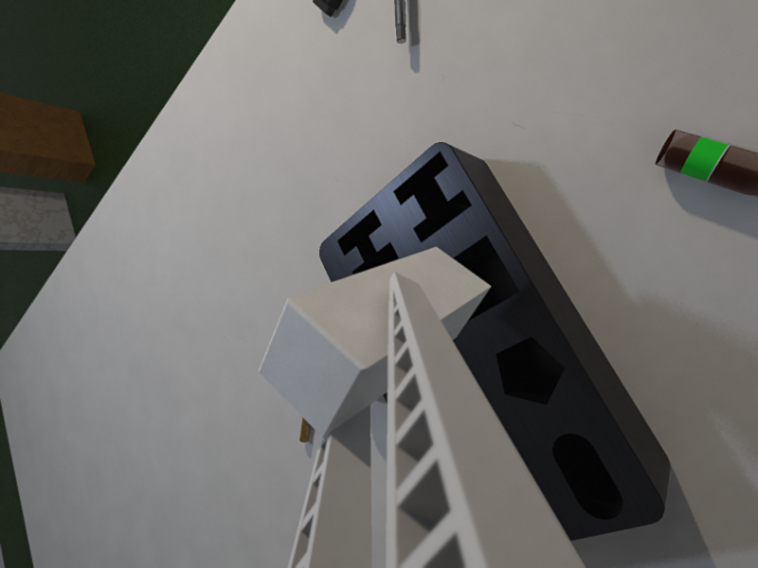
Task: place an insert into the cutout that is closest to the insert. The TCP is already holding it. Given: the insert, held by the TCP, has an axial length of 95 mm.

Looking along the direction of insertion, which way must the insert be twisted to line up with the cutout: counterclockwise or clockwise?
clockwise
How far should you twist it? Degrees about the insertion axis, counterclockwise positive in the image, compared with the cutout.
-23
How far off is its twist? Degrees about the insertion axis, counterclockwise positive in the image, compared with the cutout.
+23
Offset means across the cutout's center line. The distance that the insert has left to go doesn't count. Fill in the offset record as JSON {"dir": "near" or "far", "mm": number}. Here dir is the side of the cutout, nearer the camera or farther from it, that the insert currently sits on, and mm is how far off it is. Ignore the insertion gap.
{"dir": "near", "mm": 1.7}
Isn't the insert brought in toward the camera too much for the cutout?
Yes
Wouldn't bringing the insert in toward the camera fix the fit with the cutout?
No
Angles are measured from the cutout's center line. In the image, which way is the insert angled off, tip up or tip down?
Tip up
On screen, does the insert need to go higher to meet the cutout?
Yes
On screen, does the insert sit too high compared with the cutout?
No
